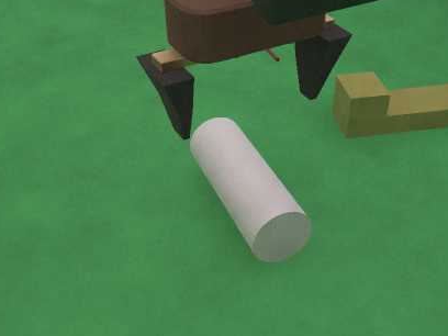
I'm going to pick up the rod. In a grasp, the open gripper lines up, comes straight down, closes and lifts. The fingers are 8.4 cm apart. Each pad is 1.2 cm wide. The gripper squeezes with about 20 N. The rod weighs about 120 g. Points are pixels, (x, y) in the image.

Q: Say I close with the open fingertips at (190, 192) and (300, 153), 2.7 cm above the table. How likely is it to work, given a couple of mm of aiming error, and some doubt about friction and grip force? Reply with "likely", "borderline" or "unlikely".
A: borderline
